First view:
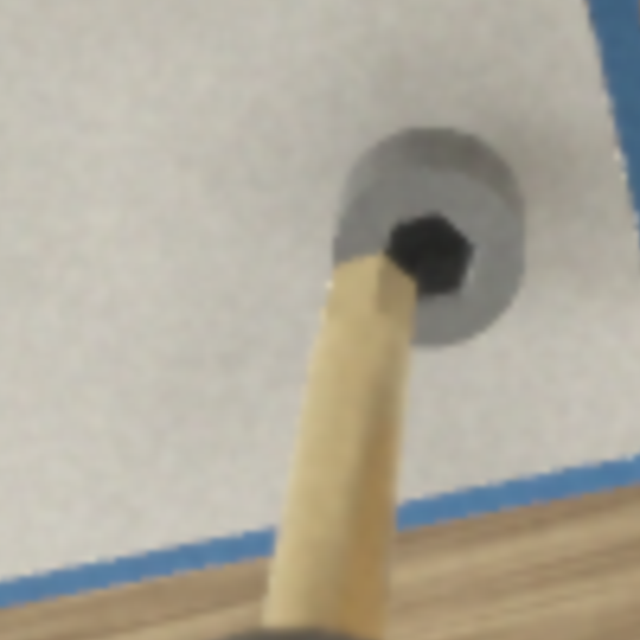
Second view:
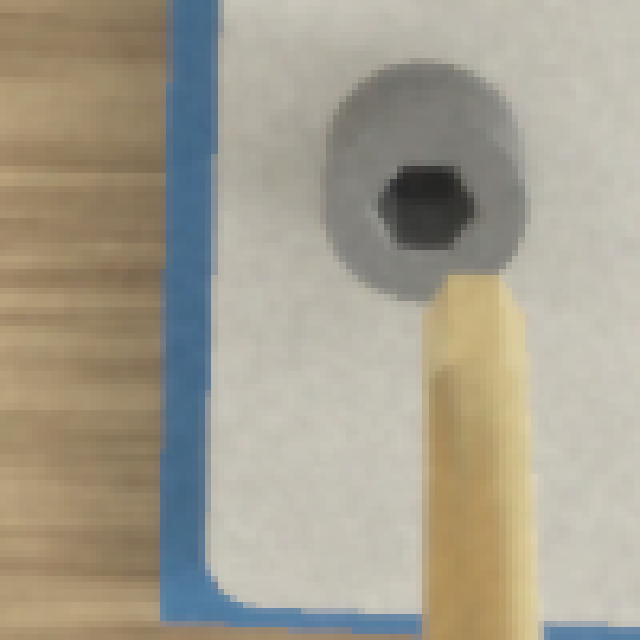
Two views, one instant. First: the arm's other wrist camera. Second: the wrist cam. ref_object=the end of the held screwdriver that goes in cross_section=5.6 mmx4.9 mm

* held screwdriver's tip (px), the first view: (370, 295)
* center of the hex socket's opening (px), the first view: (428, 259)
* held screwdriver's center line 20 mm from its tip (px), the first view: (352, 427)
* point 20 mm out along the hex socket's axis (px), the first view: (418, 389)
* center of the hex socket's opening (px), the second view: (425, 211)
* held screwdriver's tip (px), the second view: (473, 311)
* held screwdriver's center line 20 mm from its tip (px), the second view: (478, 505)
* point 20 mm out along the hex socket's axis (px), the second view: (424, 381)
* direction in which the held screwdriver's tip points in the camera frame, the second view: [-0.03, -0.58, 0.81]
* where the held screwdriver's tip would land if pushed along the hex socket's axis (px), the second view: (471, 241)
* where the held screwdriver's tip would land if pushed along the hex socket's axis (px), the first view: (376, 242)
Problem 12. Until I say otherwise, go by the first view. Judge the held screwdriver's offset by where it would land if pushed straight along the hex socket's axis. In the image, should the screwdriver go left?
No
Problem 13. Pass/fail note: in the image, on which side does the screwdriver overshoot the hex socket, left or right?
Left
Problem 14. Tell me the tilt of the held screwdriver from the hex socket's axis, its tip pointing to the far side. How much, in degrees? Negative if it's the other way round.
+1.2
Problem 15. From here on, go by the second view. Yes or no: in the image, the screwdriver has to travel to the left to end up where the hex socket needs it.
Yes
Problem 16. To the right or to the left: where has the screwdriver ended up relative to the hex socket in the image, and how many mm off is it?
To the right, 3 mm
